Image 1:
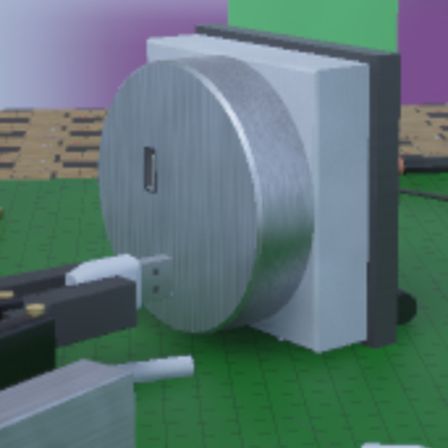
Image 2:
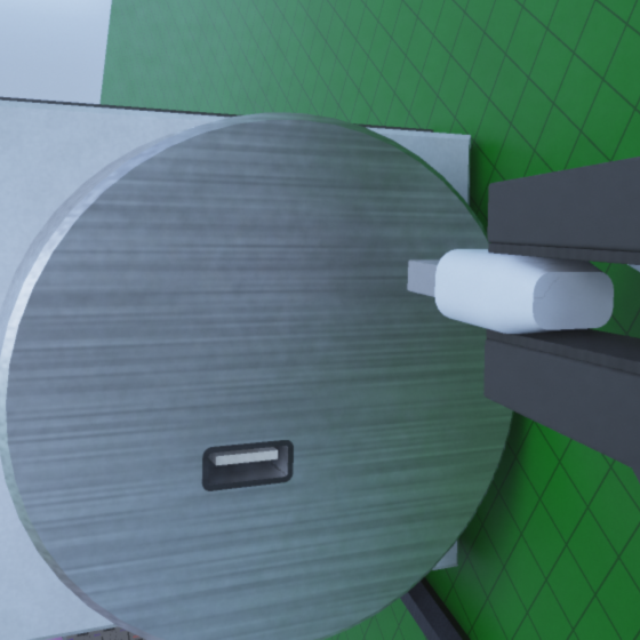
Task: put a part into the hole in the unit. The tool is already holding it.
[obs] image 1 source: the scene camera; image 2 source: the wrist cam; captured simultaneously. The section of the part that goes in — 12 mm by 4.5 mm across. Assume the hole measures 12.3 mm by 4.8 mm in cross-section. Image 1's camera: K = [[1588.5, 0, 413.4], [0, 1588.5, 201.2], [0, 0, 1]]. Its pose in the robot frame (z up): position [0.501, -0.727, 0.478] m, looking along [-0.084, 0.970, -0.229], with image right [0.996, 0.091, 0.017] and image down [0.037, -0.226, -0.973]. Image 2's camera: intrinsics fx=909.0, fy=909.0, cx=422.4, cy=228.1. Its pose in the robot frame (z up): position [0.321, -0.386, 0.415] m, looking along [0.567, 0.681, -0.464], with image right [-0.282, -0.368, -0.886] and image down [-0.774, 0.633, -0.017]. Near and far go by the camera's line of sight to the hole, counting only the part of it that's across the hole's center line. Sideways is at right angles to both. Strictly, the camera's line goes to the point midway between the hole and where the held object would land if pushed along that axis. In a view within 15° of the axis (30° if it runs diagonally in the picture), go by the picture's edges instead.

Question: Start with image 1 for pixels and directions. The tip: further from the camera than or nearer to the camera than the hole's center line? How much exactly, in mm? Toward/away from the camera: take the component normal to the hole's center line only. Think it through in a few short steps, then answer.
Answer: Image 1: tip at (168, 275), hole at (150, 169)
Image 2: tip at (443, 275), hole at (248, 465)
Let g be the gap along the axis, d the offset away from image 1's camera, and s the offset downward in image 1
s ≈ 31.9 mm
In image 1 it looks 0.0 mm out along the axis: 0.83 g + 0.55 d - 0.02 s = 0.0
In image 2 it looks 3.2 mm out along the axis: 0.39 g + 0.8 d + 0.46 s = 3.2
Solving: g = 15.2 mm, d = -21.7 mm
=> Nearer, 21.7 mm
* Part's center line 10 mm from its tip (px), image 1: (138, 281)
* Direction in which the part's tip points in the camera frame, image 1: [0.73, -0.14, 0.66]
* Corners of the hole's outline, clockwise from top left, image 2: (208, 453), (288, 445), (287, 476), (207, 485)
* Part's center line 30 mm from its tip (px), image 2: (564, 298)
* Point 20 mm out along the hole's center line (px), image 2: (293, 504)
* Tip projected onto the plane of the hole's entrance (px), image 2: (399, 268)
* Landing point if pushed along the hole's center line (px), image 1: (209, 266)
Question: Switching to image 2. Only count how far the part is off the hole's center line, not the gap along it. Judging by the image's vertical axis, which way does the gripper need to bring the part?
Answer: Down
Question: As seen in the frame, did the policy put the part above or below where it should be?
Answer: Above
